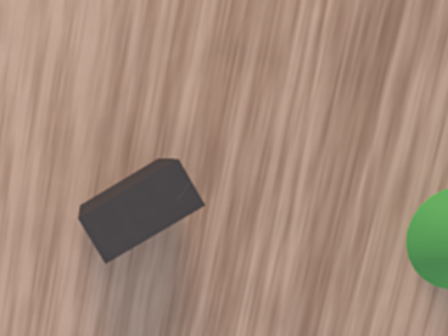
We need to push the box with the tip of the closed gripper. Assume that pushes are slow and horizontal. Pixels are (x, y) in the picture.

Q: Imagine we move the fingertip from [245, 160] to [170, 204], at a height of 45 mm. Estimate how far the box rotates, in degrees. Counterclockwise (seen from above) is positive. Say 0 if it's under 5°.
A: -17
